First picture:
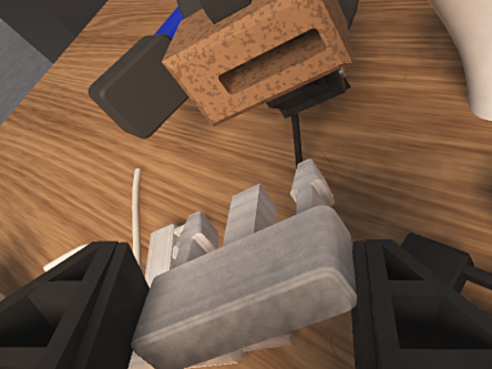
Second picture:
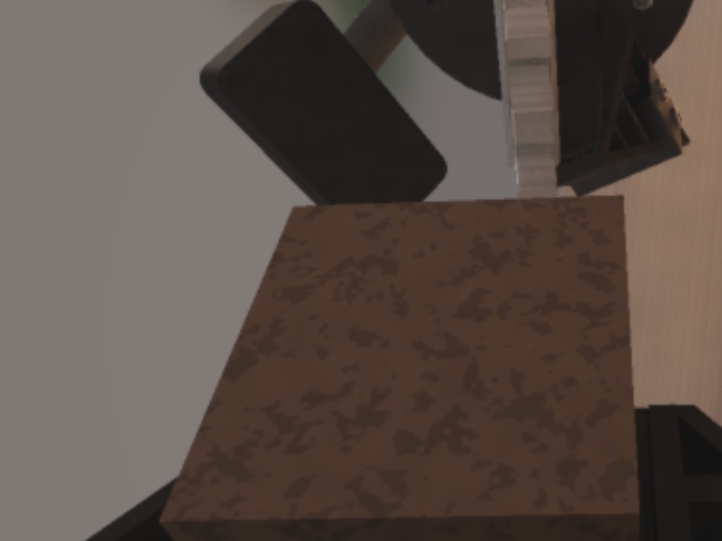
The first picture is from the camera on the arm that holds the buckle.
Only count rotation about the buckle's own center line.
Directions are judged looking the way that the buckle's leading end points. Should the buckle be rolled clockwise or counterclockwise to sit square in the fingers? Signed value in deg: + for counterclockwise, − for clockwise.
-27.7
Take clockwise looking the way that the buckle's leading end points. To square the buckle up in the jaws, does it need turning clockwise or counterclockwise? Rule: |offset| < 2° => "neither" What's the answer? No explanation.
Clockwise
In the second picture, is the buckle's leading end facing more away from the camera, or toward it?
Toward
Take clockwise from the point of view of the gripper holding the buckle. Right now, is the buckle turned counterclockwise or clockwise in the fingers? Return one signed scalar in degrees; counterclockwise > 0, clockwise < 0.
27.7
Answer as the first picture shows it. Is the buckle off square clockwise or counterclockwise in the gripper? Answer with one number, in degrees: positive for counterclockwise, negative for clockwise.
27.7
